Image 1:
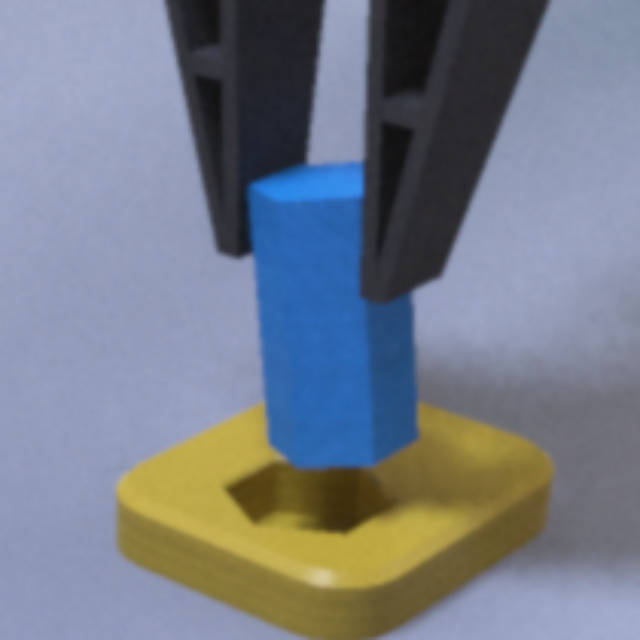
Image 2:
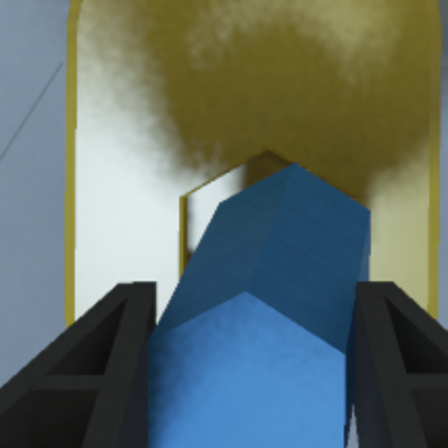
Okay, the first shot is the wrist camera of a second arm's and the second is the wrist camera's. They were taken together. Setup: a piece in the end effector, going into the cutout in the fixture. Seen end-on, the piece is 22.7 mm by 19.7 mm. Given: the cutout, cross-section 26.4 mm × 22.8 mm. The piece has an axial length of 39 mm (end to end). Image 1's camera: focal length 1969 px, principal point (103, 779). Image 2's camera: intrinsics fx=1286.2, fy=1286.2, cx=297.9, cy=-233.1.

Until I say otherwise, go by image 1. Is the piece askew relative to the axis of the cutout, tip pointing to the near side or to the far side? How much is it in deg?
4.3 deg to the near side

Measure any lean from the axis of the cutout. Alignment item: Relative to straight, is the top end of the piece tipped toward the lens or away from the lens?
The top end is tipped 4.3° away from the lens.

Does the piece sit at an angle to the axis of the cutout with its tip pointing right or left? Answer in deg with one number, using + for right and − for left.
+7.4

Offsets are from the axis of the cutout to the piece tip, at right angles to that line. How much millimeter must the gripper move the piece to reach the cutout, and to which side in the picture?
4.4 mm to the left
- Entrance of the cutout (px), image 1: (309, 493)
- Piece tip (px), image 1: (342, 442)
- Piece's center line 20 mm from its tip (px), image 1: (335, 312)
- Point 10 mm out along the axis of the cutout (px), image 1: (313, 433)
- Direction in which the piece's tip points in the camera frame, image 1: [0.12, 0.86, 0.50]
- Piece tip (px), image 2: (294, 250)
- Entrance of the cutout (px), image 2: (267, 248)
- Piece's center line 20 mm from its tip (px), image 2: (272, 319)
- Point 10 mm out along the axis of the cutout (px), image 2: (268, 278)
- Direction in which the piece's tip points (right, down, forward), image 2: [0.12, -0.02, 0.99]
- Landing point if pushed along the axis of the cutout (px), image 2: (292, 226)
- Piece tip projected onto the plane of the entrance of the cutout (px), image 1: (338, 493)
